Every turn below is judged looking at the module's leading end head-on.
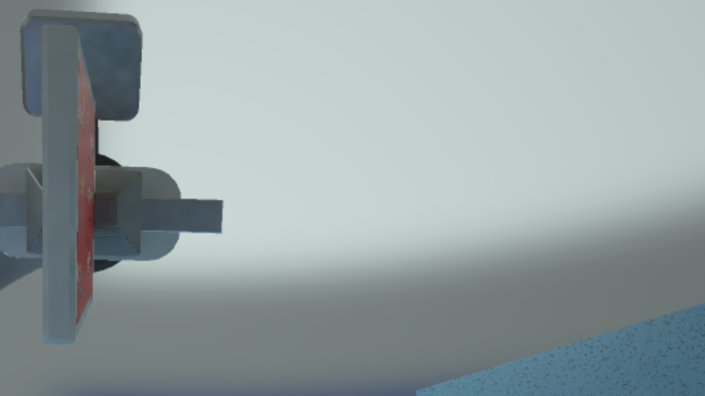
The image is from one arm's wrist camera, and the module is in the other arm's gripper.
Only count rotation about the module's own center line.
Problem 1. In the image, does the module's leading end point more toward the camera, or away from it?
Toward
